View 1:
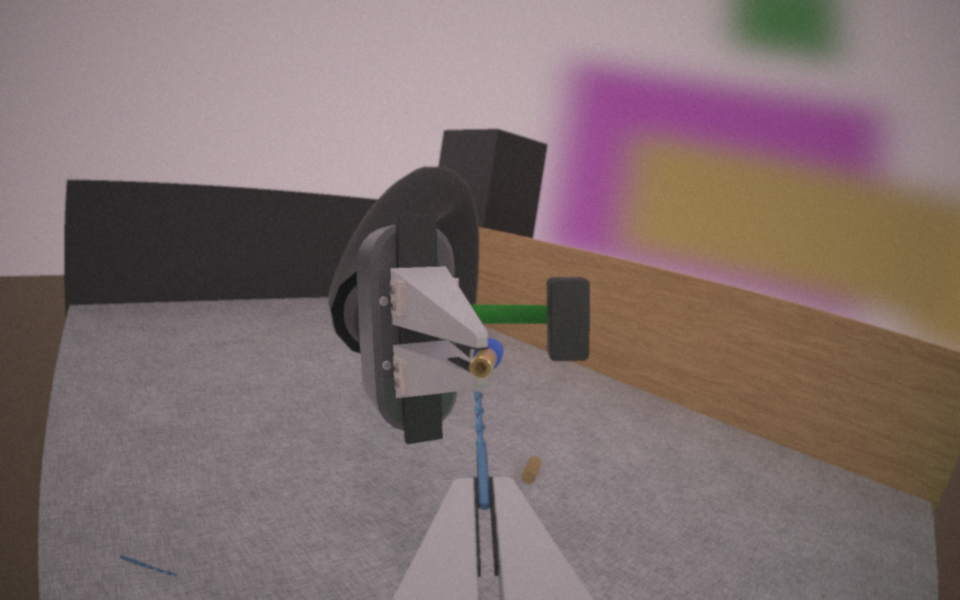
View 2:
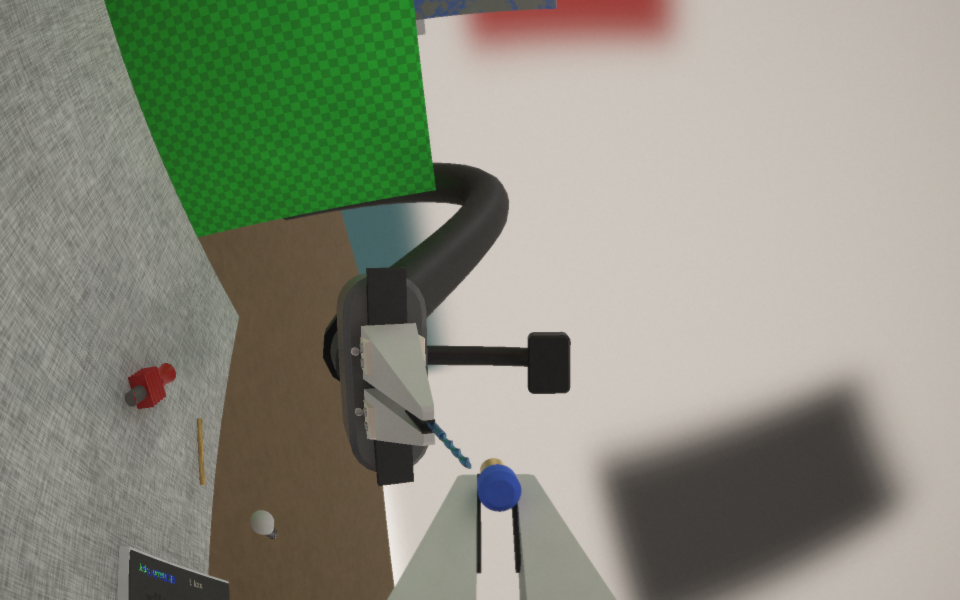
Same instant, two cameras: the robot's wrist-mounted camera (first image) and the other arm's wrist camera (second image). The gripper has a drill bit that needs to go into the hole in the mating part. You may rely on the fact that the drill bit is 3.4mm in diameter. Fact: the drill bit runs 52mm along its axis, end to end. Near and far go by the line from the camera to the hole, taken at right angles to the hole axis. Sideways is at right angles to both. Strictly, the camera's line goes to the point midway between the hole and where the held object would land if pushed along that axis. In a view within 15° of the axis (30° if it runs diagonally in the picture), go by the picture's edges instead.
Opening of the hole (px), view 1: (480, 367)
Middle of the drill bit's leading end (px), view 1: (478, 393)
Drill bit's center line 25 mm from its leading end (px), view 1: (481, 441)
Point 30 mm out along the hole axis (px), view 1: (464, 395)
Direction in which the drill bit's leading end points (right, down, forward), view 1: [-0.03, -0.45, 0.89]
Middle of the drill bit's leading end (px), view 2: (468, 465)
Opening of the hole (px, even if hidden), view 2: (493, 470)
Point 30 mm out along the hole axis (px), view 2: (487, 452)
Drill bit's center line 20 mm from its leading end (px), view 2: (449, 444)
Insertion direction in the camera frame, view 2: [0.05, -0.12, -0.99]
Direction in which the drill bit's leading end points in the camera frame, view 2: [0.36, 0.07, -0.93]
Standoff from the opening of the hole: 7.2 mm
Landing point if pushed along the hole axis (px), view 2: (469, 470)
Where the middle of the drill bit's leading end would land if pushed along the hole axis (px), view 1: (481, 386)
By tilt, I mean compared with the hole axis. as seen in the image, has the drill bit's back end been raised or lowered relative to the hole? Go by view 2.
it's been raised.
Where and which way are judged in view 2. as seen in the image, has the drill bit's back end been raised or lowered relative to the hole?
it's been raised.
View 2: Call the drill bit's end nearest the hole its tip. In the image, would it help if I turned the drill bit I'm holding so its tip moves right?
No
